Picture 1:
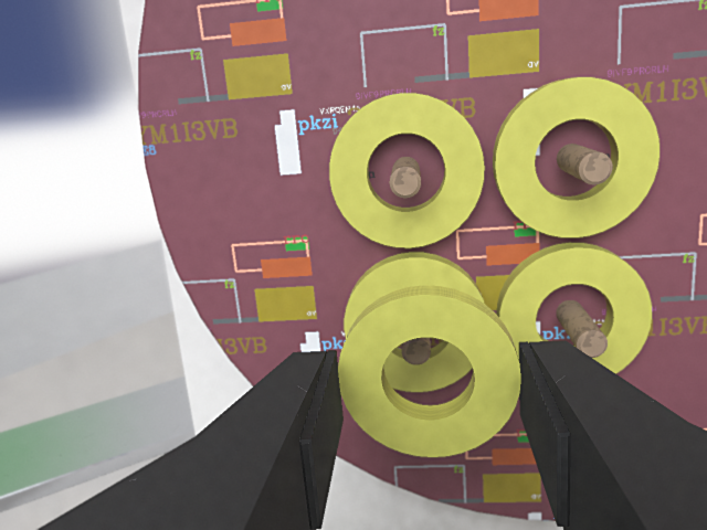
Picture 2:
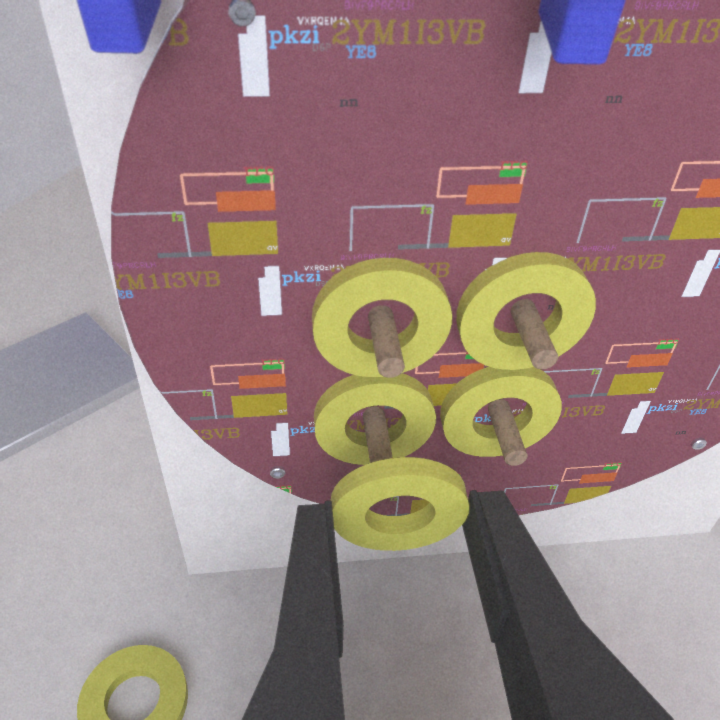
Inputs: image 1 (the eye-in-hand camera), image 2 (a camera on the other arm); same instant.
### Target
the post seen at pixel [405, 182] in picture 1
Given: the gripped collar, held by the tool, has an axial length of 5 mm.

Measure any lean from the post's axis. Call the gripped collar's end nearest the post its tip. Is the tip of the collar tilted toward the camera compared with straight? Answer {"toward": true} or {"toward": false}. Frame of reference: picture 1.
{"toward": true}

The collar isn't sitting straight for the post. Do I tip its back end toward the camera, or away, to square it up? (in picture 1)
Toward

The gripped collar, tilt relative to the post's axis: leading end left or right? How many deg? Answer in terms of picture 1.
Right, 3 deg

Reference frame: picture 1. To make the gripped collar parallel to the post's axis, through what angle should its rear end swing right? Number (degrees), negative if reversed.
3

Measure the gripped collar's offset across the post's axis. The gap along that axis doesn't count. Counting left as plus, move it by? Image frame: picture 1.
3 mm

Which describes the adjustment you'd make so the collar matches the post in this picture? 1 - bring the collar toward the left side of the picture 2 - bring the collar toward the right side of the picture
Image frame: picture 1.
1

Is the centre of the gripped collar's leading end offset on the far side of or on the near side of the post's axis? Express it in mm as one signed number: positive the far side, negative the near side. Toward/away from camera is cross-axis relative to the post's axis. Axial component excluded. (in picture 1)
35

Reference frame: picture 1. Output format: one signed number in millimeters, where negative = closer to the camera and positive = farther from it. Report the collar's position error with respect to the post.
35

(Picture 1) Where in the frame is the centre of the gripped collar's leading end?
(428,366)

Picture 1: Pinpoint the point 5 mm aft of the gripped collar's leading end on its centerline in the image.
(427,378)

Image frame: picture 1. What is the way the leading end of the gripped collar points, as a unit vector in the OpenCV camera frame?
[0.13, -0.31, 0.94]

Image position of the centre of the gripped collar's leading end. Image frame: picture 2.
(398,497)

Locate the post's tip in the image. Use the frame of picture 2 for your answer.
(391,369)

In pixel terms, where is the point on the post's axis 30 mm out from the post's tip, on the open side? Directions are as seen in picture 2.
(413,474)

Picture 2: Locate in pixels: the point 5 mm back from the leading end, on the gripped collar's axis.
(400,514)

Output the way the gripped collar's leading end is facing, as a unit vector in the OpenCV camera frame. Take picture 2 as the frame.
[-0.06, -0.71, 0.70]

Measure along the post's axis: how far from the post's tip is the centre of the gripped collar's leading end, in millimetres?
11 mm

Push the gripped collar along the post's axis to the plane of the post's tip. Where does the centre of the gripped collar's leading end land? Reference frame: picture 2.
(392,464)

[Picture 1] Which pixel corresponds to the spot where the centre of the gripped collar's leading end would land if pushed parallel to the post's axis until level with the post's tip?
(426,344)

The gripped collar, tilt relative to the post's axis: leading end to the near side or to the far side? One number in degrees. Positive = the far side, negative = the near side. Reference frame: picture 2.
-1

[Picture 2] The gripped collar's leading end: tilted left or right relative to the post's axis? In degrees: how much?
Right, 3 deg

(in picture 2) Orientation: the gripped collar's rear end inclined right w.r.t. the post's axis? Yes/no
No
